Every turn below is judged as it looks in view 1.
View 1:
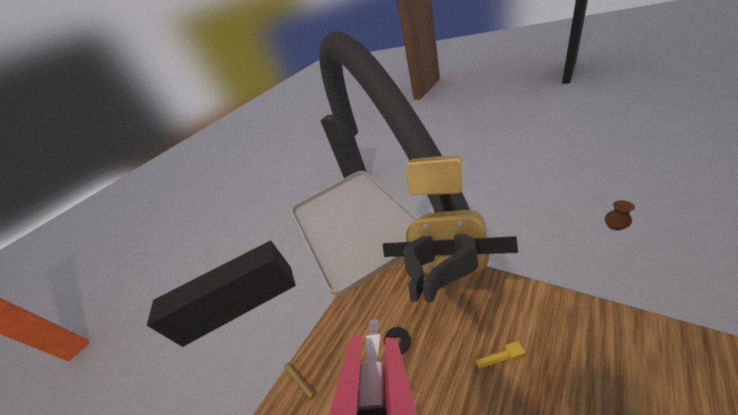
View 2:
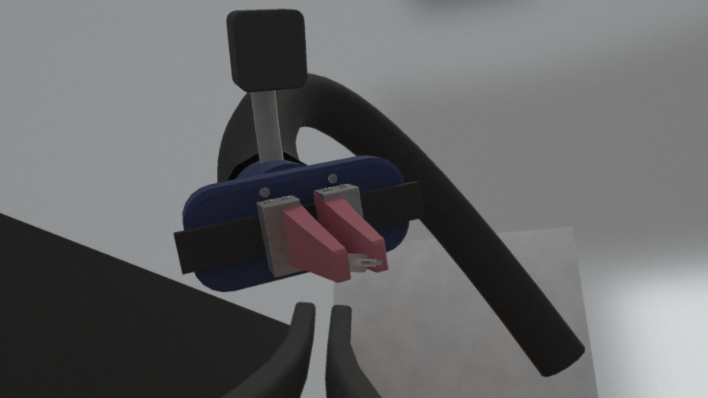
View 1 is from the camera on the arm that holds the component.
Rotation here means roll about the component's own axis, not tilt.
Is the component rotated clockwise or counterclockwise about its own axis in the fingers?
counterclockwise
